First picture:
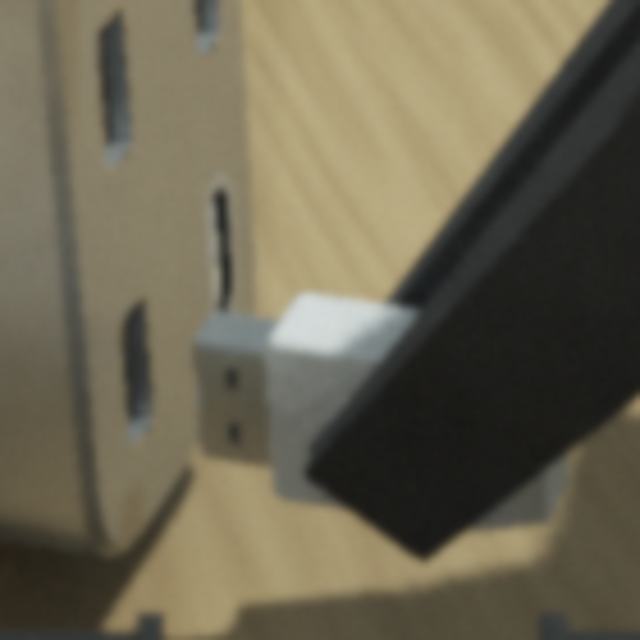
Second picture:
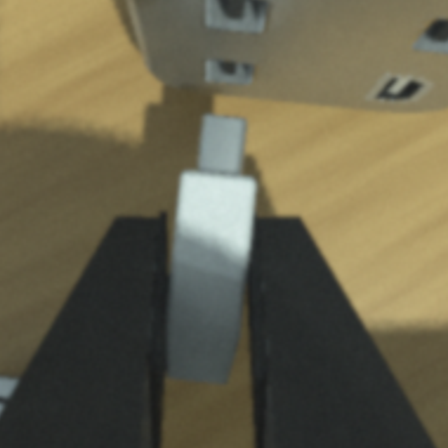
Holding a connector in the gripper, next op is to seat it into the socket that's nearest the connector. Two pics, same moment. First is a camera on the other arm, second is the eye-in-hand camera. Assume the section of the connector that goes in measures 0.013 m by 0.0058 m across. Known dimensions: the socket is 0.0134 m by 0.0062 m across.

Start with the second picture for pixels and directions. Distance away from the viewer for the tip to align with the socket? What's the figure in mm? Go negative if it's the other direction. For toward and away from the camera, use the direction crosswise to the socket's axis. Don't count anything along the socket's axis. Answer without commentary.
0

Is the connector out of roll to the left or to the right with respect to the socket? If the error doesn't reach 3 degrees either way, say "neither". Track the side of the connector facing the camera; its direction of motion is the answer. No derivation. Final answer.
neither
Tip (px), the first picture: (207, 384)
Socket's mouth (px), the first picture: (137, 372)
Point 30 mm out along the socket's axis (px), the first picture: (452, 418)
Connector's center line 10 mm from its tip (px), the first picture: (311, 400)
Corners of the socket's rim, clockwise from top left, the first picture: (144, 291), (154, 417), (129, 452), (119, 325)
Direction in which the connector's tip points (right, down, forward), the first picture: [-0.95, -0.15, 0.28]
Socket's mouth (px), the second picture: (229, 72)
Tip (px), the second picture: (224, 123)
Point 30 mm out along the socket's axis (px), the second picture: (206, 301)
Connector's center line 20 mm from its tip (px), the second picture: (208, 277)
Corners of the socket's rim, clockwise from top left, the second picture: (206, 58), (255, 63), (251, 85), (206, 80)
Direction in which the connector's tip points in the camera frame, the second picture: [0.11, -0.99, 0.13]
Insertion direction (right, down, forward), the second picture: [0.10, -0.99, 0.13]
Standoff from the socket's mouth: 7 mm
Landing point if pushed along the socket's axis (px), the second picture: (229, 72)
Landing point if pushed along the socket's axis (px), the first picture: (137, 373)
